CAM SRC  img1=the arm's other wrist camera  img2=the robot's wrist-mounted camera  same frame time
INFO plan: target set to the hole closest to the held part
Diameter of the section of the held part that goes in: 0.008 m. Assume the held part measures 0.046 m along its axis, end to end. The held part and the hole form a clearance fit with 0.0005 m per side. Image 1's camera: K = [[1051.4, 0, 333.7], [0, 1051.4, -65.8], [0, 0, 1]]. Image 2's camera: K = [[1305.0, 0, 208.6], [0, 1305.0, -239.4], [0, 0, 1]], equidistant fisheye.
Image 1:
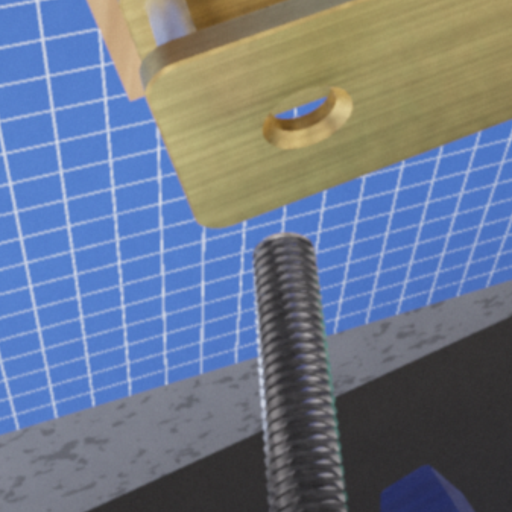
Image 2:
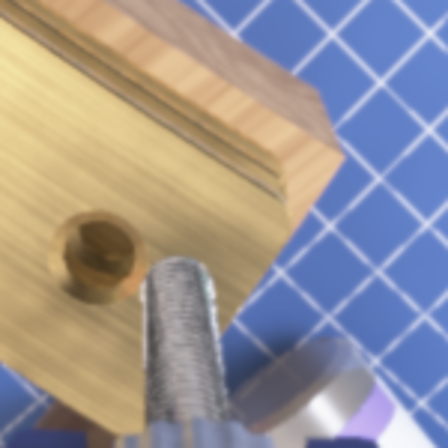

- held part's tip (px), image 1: (283, 251)
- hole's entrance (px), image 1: (307, 118)
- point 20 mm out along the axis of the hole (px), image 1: (364, 252)
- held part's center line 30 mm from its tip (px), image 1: (307, 500)
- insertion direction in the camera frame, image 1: [-0.34, -0.66, 0.67]
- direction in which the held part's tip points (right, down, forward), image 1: [-0.12, -0.58, 0.80]
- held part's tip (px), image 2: (177, 284)
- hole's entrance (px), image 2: (97, 258)
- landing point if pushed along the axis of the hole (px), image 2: (183, 256)
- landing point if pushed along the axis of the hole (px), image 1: (253, 166)
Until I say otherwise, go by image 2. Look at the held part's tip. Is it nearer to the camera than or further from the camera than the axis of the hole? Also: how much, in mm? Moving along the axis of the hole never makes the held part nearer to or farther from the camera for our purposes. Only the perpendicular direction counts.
nearer, 3.7 mm
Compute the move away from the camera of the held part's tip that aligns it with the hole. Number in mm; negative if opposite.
3.7
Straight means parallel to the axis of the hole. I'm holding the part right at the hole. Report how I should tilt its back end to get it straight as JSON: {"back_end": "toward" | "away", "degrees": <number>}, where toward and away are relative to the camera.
{"back_end": "toward", "degrees": 12}
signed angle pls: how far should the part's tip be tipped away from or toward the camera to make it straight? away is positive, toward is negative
+12°
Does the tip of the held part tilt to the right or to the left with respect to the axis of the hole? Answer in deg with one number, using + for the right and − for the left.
-9
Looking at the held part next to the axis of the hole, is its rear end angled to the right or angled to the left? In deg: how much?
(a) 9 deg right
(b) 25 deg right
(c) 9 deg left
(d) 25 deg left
a
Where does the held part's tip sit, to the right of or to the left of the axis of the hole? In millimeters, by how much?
right, 9.8 mm
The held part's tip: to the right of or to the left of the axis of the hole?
right
